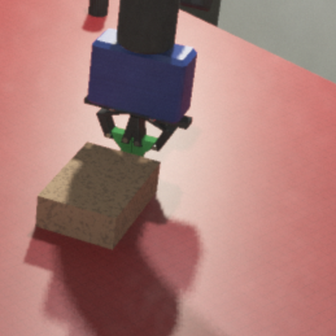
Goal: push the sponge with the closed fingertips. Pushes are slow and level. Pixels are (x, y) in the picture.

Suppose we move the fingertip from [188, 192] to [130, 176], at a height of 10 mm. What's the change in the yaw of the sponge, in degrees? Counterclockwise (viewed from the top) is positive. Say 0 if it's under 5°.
32
